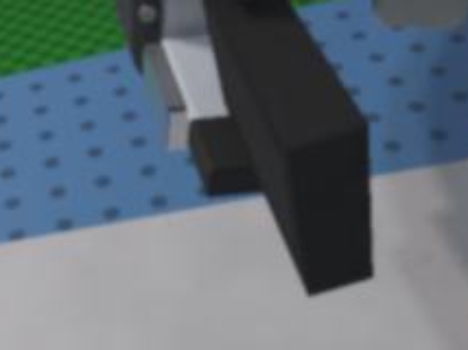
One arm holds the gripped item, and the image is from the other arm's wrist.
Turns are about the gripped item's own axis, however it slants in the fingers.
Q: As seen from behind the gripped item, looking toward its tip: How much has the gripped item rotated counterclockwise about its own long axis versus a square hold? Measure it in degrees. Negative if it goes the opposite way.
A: -17
